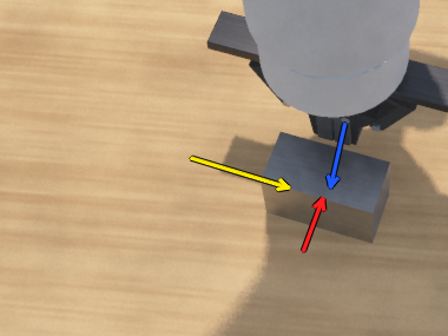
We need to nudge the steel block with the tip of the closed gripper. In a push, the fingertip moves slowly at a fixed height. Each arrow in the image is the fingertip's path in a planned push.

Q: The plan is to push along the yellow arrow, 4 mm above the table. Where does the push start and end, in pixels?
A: From [191, 158] to [288, 187]

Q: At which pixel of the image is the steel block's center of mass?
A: [326, 188]

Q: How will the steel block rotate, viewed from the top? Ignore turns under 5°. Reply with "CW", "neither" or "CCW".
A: neither
